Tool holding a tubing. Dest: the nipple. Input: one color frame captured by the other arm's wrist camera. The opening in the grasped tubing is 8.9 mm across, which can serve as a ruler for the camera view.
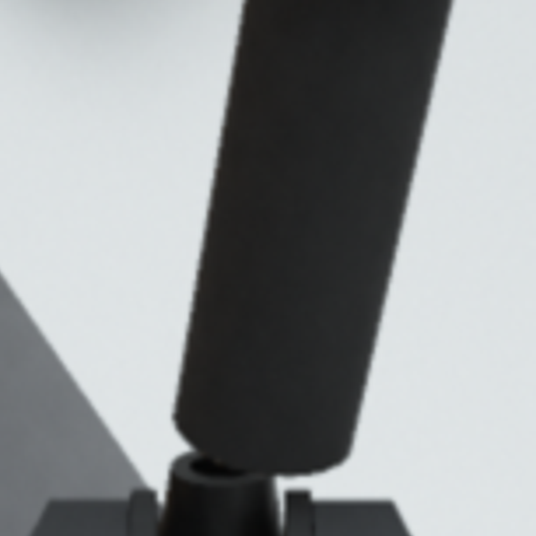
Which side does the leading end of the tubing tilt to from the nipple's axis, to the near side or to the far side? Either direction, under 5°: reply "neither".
Far side
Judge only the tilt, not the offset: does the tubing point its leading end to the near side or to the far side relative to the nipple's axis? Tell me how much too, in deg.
Far side, 6°
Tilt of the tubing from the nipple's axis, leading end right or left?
Left
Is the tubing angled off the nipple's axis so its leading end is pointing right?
No
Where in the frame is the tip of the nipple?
(222, 465)
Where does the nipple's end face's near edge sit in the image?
(221, 485)
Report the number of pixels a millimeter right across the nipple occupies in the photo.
15.8
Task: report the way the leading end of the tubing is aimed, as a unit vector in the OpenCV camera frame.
[-0.16, 0.83, 0.53]
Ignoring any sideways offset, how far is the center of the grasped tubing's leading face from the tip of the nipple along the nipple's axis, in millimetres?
2 mm
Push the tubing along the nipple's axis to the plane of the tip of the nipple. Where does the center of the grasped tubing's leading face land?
(261, 467)
